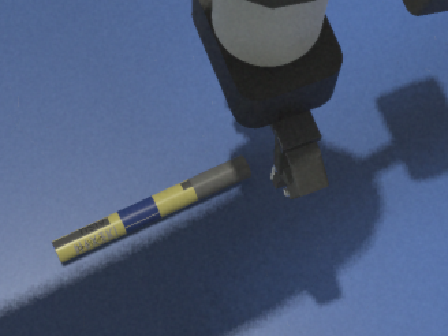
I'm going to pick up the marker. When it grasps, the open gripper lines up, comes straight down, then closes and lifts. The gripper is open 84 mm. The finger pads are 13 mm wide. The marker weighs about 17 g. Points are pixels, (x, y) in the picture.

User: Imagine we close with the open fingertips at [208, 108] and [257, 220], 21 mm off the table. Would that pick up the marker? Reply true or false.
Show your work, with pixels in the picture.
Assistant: Way in: clear.
Between the pads: nothing. They close 4 mm short of it.
Answer: false
